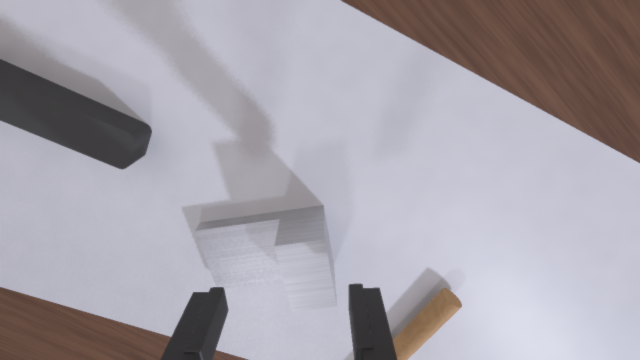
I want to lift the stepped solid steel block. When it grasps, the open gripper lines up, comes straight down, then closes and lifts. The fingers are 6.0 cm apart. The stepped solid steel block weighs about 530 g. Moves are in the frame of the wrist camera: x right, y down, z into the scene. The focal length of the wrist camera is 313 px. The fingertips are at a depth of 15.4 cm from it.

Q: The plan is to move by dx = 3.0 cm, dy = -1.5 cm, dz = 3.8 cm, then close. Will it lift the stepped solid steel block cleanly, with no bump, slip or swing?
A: No.
